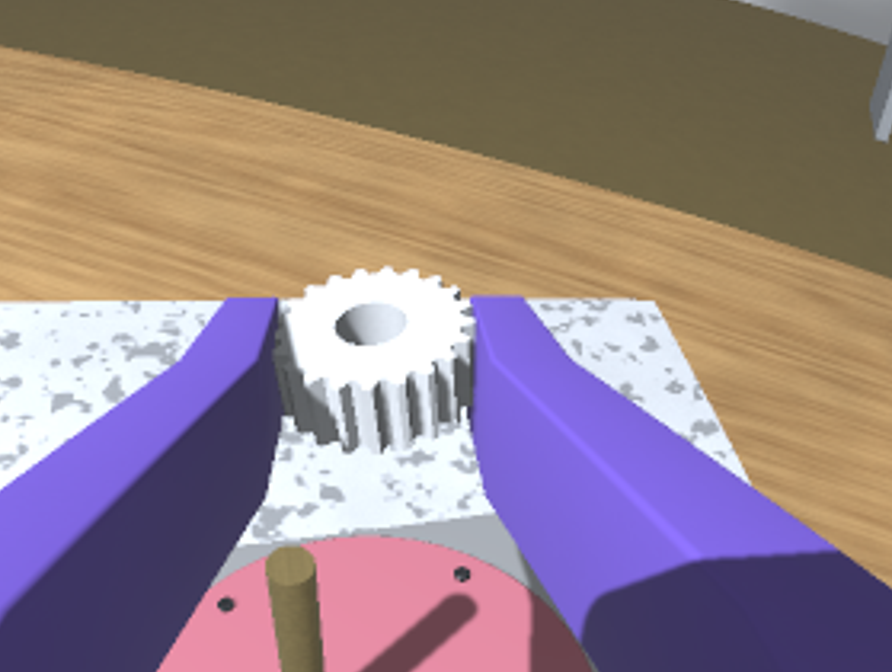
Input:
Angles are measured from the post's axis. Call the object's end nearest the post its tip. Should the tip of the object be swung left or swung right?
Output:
It should be swung left.
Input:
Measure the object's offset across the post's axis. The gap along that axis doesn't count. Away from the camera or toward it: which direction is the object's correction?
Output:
Away from the camera.
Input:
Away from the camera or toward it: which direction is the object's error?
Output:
Toward the camera.
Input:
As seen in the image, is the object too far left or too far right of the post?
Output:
Too far right
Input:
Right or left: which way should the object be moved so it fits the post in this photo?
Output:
left
